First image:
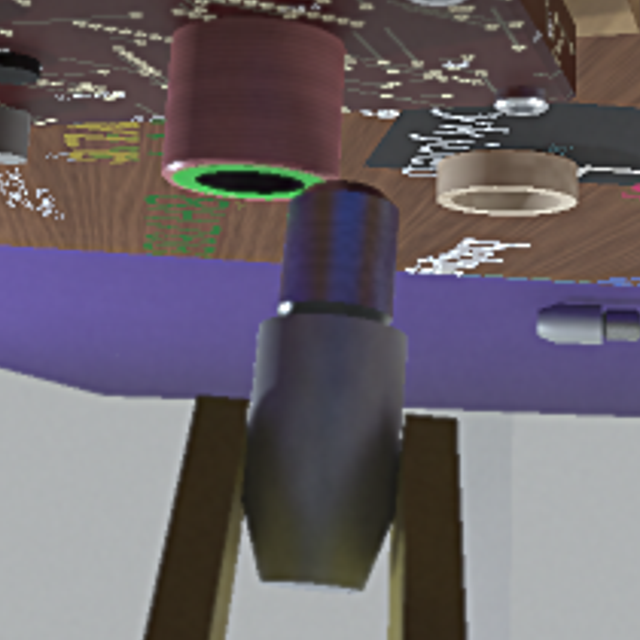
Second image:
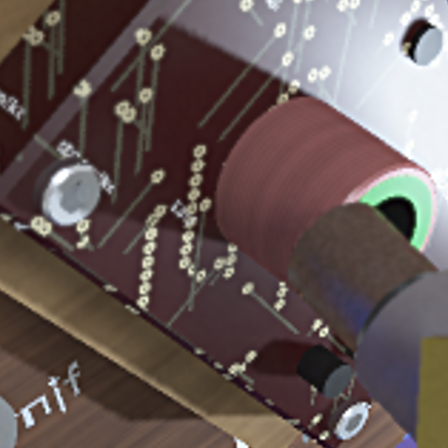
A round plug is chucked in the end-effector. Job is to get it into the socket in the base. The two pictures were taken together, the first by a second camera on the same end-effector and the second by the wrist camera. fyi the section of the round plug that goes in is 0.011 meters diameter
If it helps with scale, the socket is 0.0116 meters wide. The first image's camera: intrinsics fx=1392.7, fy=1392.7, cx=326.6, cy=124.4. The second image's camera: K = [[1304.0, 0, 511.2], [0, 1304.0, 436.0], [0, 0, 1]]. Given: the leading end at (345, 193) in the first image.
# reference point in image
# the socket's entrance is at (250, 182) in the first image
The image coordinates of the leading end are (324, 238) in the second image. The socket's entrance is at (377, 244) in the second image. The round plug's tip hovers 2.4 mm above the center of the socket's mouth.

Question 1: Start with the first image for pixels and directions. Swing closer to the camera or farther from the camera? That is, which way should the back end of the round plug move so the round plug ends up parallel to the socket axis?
farther
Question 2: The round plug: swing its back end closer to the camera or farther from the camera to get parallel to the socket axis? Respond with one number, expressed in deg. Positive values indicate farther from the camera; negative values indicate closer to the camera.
+7
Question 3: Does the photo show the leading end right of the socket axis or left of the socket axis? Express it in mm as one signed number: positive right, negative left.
+9.6
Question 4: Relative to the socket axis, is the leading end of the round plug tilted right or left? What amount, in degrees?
right, 3 degrees
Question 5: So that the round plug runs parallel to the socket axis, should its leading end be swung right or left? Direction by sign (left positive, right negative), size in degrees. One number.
+3
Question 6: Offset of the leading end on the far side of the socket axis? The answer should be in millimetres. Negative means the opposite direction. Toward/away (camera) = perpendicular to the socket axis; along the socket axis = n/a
-8.2
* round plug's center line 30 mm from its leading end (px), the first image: (318, 507)
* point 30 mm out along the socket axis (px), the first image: (232, 479)
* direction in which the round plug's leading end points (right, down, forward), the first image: [0.09, -0.92, 0.37]
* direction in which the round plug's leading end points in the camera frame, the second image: [-0.65, -0.66, 0.38]
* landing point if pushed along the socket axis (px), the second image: (307, 226)
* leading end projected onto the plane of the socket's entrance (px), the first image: (346, 170)
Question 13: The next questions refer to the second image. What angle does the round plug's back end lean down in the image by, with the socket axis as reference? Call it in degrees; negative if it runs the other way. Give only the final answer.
+8
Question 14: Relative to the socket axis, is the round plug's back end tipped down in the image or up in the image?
down
